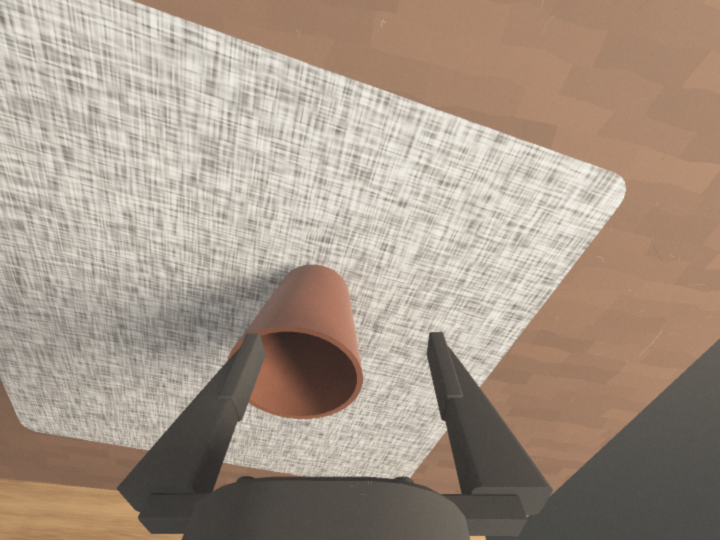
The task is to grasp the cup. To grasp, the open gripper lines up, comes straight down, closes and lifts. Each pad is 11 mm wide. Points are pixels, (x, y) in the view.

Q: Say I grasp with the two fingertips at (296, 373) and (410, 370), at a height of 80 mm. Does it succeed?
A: Yes
